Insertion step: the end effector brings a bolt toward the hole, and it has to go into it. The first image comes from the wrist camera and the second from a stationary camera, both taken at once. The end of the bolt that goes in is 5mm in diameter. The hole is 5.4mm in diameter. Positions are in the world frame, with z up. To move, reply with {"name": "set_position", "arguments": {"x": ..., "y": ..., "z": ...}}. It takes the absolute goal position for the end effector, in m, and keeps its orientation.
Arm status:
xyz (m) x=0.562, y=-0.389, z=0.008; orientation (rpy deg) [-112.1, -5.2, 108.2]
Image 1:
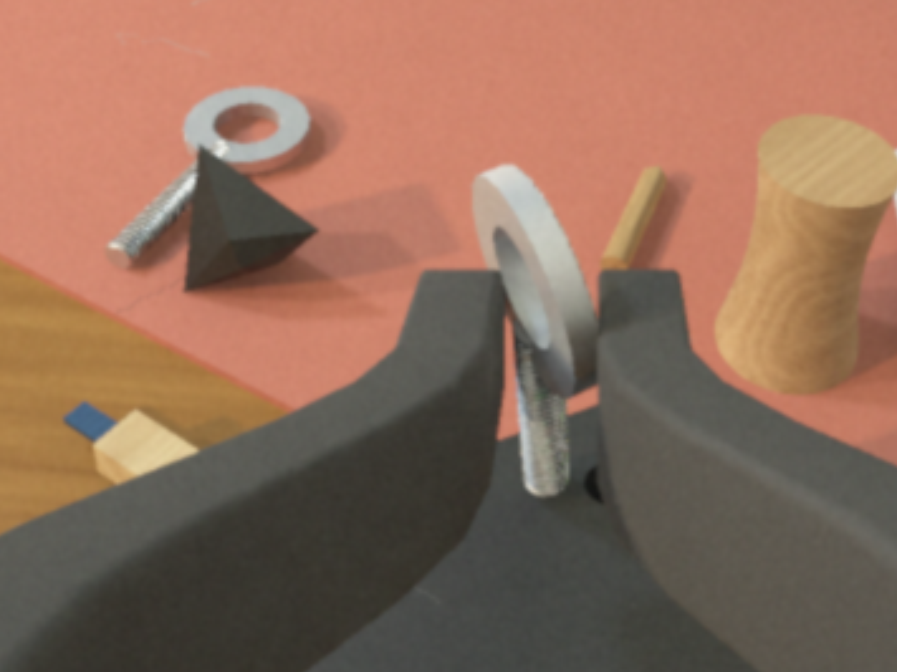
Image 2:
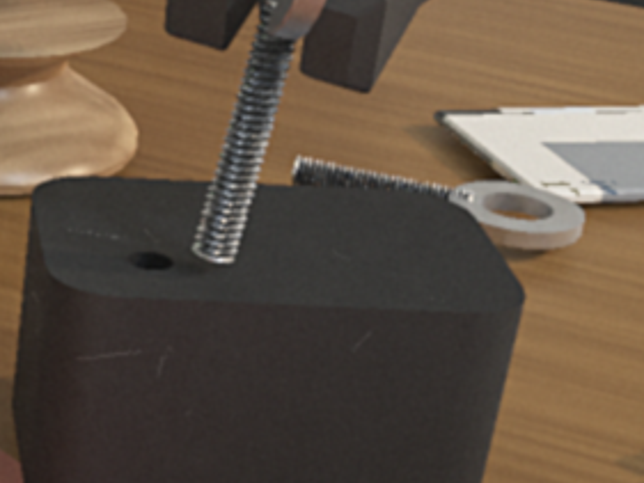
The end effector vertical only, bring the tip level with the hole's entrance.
{"name": "set_position", "arguments": {"x": 0.562, "y": -0.389, "z": 0.006}}
